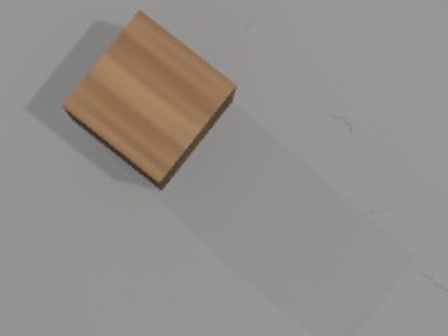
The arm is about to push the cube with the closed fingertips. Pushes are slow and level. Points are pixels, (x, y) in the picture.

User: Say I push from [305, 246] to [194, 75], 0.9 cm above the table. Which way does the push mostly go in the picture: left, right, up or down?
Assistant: up

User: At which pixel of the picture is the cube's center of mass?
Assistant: [151, 103]

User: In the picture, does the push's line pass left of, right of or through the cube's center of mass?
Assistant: Right of it

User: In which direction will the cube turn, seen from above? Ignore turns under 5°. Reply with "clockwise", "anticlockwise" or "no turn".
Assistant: anticlockwise
